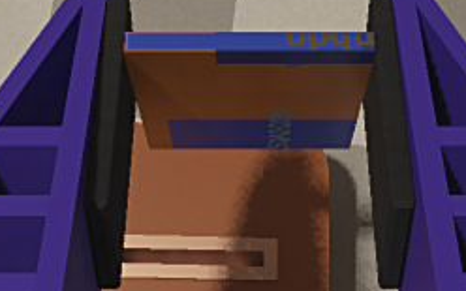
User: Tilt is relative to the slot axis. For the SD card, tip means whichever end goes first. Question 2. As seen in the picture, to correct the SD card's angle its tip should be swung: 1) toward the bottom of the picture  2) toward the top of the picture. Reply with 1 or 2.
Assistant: 1
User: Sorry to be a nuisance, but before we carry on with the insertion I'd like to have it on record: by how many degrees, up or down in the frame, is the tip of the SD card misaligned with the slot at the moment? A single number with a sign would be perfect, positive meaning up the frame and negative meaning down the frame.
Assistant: +2°
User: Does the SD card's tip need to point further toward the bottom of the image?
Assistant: Yes
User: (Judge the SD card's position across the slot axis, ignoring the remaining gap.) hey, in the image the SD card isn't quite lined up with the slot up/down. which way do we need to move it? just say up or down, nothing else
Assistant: down
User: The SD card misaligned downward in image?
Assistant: No
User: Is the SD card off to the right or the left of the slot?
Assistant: It's off to the right.
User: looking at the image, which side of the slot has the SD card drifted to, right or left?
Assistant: right
